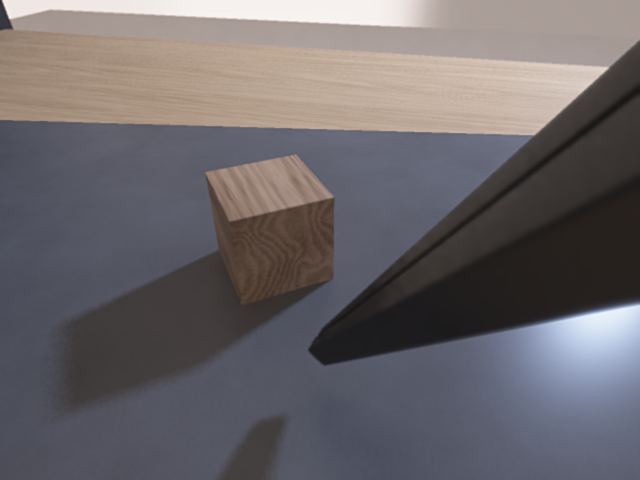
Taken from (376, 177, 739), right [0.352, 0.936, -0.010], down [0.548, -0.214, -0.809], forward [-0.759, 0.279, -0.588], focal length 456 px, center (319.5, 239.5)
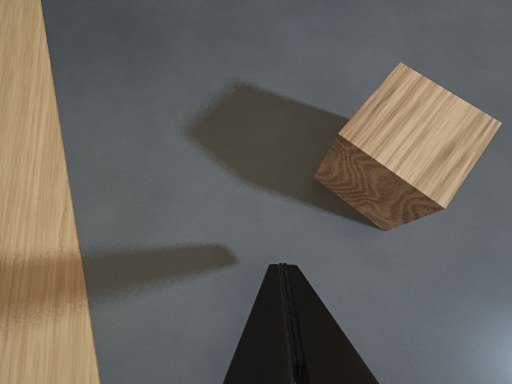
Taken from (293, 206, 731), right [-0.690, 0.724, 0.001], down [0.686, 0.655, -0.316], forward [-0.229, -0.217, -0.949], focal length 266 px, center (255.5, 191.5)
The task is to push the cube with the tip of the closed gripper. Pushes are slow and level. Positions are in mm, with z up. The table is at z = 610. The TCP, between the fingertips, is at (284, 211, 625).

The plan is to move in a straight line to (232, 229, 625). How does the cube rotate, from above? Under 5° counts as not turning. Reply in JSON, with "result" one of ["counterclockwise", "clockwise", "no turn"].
{"result": "counterclockwise"}

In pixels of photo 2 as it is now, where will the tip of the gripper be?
(400, 208)

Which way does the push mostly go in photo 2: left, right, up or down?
right

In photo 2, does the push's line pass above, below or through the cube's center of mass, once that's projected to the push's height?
Below it
